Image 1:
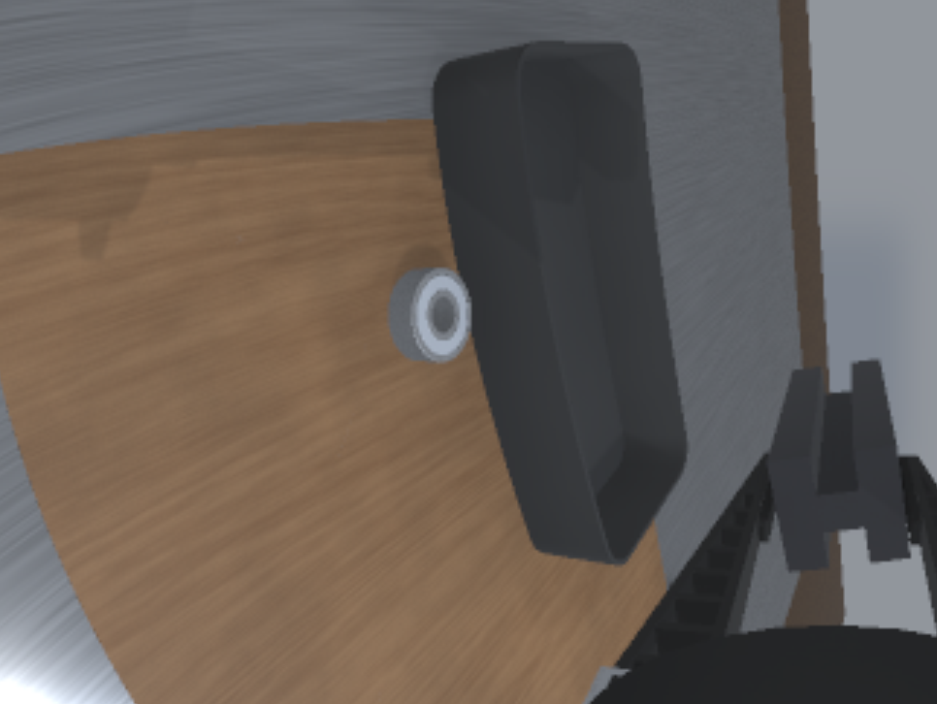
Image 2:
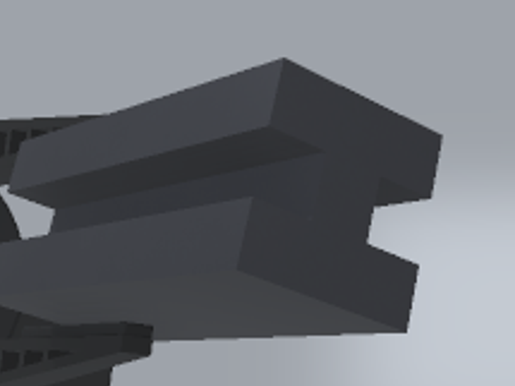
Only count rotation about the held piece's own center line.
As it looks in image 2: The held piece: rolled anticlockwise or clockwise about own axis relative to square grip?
Clockwise
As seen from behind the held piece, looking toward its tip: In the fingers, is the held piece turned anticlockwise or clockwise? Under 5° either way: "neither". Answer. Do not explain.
Anticlockwise
